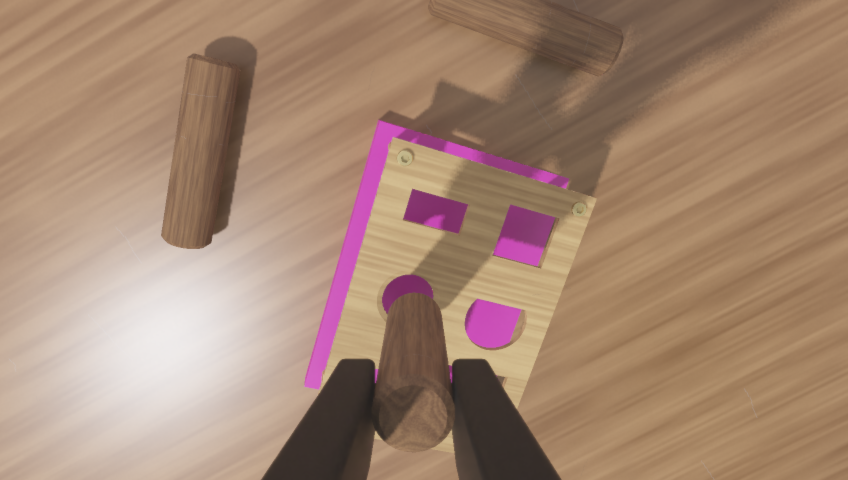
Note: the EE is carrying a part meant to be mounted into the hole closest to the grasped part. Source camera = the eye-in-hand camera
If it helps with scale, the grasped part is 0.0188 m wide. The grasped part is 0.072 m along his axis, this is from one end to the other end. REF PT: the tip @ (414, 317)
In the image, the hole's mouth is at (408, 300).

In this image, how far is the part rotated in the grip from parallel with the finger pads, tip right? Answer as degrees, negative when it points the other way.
0
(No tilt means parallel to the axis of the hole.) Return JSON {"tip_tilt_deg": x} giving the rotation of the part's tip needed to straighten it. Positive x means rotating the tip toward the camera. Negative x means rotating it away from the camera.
{"tip_tilt_deg": 8}
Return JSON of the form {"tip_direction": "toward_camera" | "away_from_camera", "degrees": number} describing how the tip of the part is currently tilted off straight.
{"tip_direction": "away_from_camera", "degrees": 8}
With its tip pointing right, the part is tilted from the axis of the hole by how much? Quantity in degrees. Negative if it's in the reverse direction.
+6
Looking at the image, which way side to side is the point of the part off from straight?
Right
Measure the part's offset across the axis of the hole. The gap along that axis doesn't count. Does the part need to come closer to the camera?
Yes.
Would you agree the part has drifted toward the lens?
No
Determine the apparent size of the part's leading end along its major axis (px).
44
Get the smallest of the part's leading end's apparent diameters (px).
42
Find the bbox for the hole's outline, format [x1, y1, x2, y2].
[382, 275, 434, 324]
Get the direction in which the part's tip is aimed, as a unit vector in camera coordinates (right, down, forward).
[0.00, -0.17, 0.99]
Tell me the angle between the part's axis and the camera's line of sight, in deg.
18
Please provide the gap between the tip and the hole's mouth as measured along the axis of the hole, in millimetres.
10.7
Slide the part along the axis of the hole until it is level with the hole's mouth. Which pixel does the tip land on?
(410, 305)
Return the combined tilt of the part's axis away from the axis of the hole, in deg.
10
